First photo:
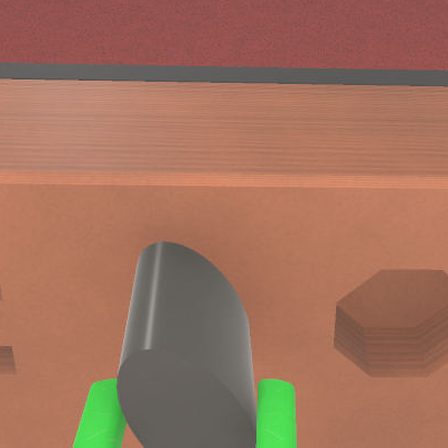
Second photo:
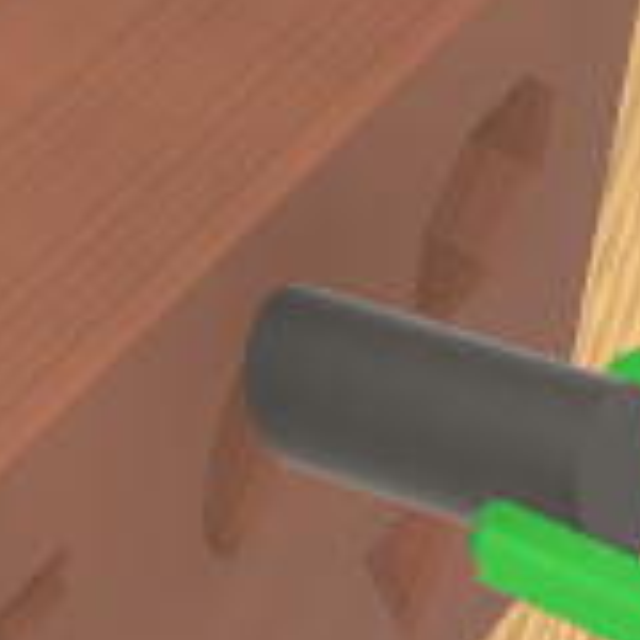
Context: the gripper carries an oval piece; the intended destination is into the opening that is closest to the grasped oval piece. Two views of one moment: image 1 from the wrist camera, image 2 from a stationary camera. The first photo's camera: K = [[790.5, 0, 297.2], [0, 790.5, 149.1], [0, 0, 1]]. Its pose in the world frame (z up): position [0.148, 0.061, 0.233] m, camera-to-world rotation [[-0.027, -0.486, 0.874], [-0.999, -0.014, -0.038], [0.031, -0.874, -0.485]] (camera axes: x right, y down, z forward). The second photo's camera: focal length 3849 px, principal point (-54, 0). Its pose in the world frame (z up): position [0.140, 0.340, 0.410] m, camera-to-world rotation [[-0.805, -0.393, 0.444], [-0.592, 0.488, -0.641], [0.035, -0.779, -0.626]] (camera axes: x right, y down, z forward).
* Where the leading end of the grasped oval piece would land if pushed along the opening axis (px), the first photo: (195, 297)
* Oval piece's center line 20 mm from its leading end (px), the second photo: (470, 429)

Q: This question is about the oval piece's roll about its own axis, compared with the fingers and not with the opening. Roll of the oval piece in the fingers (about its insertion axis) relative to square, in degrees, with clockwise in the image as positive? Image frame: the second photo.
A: -32°

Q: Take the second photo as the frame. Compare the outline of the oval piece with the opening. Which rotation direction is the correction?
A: Clockwise
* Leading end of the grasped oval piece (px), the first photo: (194, 304)
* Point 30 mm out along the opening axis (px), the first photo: (155, 437)
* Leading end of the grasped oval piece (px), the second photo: (298, 376)
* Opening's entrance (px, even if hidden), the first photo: (173, 324)
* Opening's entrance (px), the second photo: (251, 442)

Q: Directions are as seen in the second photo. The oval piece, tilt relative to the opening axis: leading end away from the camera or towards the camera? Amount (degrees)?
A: Away, 4 degrees

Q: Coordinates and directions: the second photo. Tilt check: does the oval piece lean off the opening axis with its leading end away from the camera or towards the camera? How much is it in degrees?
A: Away, 4 degrees

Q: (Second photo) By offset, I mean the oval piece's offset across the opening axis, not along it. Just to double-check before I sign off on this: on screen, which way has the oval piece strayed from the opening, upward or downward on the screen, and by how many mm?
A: Upward, 8.6 mm

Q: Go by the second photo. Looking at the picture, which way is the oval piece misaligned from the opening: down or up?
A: Up
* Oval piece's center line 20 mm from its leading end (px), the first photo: (192, 361)
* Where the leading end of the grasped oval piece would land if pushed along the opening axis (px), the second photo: (281, 367)
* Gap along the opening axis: 2.2 mm
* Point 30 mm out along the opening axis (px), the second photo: (495, 571)

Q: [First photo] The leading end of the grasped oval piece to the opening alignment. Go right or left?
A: Left

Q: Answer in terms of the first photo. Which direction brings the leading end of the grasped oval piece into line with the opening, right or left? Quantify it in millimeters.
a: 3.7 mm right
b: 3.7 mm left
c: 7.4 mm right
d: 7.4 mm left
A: b
